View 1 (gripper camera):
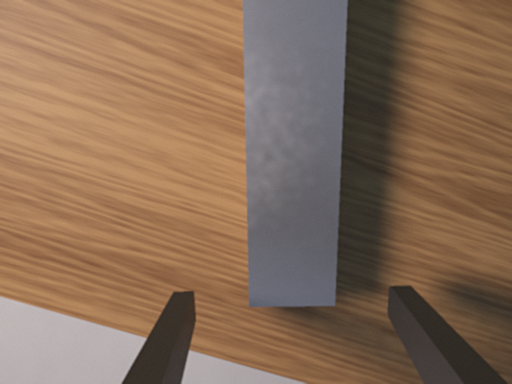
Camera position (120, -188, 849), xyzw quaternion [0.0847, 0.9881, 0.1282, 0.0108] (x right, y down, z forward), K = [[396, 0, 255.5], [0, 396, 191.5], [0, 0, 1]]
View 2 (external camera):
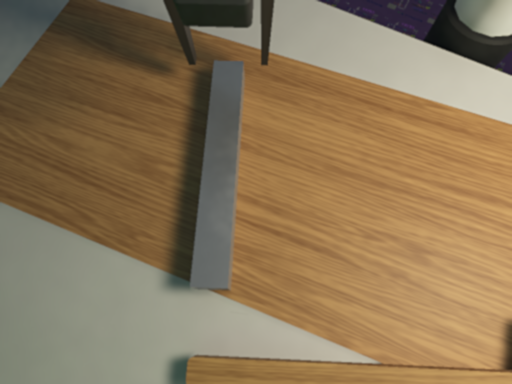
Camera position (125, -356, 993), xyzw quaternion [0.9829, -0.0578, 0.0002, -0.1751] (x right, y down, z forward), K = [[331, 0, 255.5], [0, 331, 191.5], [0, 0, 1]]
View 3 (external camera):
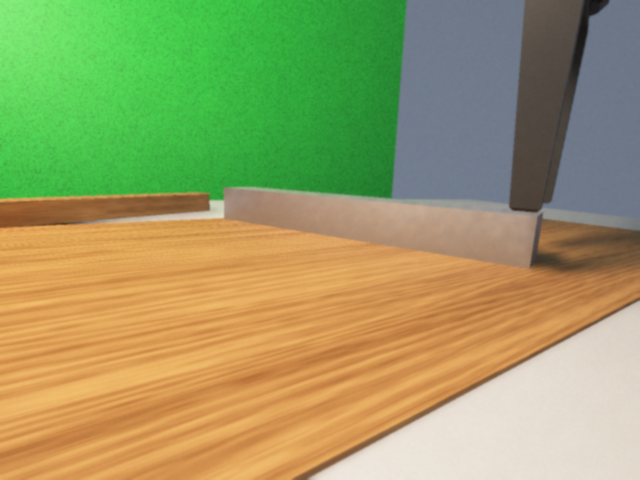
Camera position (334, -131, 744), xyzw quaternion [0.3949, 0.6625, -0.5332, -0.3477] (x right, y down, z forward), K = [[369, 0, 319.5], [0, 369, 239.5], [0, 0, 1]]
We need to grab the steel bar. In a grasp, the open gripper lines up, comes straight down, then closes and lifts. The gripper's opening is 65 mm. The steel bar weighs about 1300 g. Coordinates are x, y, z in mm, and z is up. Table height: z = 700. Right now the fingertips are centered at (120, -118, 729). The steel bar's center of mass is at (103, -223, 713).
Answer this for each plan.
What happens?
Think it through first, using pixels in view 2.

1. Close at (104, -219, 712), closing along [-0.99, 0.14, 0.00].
Open fingertips: (188, 161) and (257, 162)
Their height above the table: 12 mm
Way in: clear.
The fingers overlap it by 14 mm from their tips.
Width at the pads: 29 mm
Once gripped, the pads press on it head-on.
Weight: about 1300 g
Center of mass: (221, 165), 5 mm horizontally from the middle of where it's gripped
The pads can hold that.
Answer: It's held firmly, and lifts cleanly.
